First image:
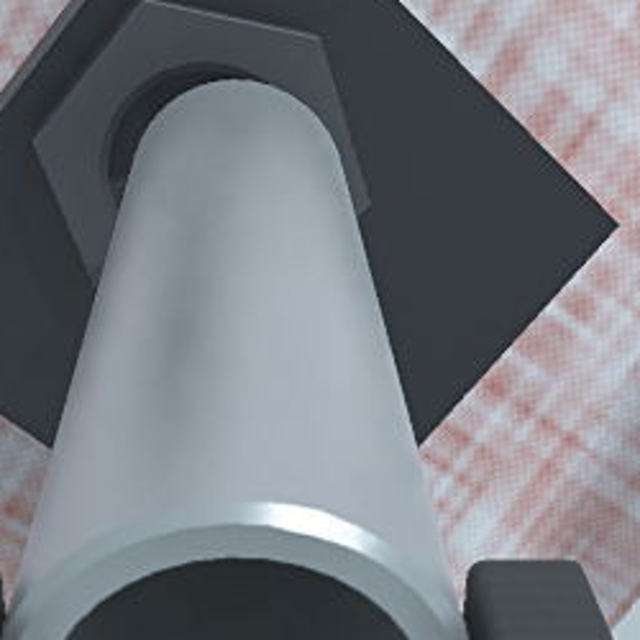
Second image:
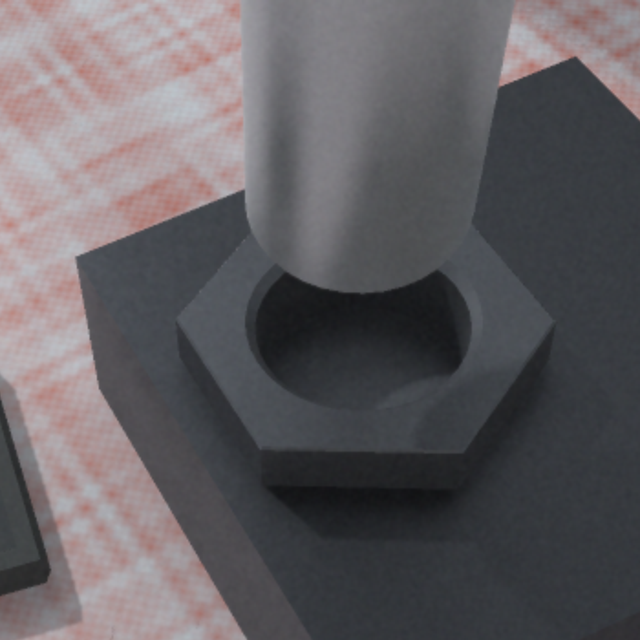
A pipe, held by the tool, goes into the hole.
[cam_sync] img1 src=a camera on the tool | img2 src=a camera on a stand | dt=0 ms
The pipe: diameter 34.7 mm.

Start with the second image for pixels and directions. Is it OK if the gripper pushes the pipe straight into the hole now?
No. Tilt the pipe's back end 9 degrees to the far side, pivoting on its tip. Shift the pipe 1.3 mm right and 2.8 mm to the near side. Then push it straight in.
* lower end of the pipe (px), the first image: (238, 190)
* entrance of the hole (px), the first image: (208, 175)
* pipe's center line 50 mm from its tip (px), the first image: (238, 296)
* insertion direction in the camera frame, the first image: [-0.21, -0.44, 0.87]
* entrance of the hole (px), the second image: (362, 319)
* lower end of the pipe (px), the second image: (359, 197)
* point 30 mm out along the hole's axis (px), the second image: (368, 183)
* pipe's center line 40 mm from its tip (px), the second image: (375, 6)
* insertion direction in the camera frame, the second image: [0.10, 0.56, 0.83]
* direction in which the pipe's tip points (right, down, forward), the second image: [0.08, 0.42, 0.90]
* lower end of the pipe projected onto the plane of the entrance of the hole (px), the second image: (355, 305)
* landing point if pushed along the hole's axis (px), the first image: (220, 163)
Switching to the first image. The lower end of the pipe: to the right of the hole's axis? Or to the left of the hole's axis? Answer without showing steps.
right
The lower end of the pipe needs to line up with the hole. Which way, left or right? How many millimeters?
left, 2.3 mm
